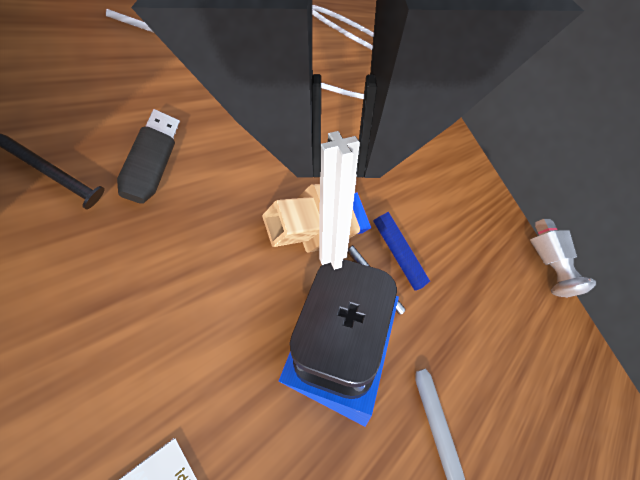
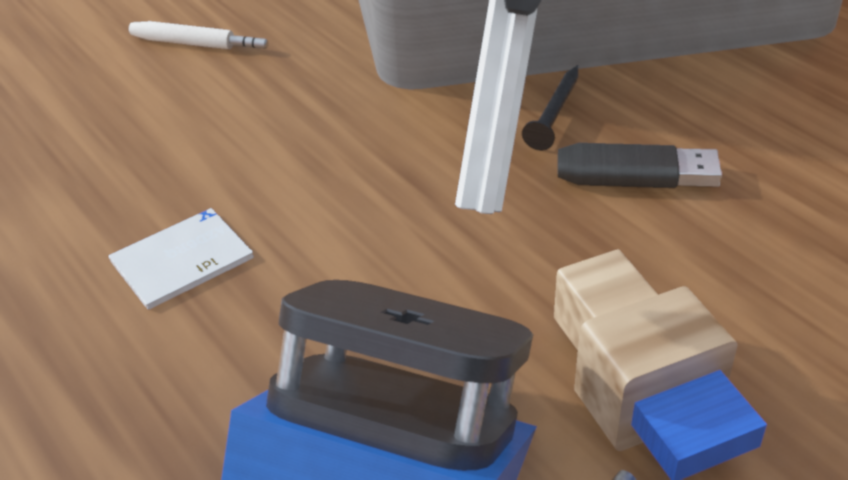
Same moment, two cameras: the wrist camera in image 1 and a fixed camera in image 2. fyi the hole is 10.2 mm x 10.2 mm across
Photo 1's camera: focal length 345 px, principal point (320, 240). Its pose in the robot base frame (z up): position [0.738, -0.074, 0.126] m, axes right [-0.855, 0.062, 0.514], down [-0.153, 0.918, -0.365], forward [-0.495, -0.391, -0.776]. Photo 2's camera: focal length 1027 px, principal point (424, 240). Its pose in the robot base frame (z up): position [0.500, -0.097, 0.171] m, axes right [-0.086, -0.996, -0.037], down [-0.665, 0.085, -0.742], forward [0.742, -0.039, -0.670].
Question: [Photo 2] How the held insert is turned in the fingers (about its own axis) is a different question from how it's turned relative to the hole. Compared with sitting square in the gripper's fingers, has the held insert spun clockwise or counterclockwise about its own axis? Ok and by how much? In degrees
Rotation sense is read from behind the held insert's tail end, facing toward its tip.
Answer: Counterclockwise, 20°
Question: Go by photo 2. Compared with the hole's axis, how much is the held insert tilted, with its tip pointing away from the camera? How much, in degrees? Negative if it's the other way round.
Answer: 1
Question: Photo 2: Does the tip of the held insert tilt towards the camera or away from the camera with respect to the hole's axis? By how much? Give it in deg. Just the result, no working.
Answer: Away, 1°
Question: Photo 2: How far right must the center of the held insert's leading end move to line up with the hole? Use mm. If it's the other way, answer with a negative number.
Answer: -11
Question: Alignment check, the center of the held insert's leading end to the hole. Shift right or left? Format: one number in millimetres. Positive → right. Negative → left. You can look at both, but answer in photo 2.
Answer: -11
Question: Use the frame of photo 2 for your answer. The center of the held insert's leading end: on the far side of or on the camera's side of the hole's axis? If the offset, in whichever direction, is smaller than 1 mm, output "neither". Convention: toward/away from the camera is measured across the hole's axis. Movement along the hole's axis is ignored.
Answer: Far side
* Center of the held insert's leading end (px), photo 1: (332, 258)
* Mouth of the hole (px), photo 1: (350, 314)
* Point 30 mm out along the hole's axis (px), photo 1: (356, 276)
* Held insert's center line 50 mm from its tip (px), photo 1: (339, 151)
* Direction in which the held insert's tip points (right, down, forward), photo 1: [0.00, 0.59, 0.80]
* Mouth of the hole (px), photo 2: (407, 316)
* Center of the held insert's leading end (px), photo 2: (478, 209)
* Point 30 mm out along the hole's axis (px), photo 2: (430, 179)
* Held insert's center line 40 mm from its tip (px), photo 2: (510, 23)
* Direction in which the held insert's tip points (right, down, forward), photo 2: [-0.16, 0.97, 0.20]
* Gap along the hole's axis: 24 mm
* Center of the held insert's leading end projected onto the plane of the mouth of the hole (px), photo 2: (458, 316)
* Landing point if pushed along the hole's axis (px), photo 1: (331, 290)
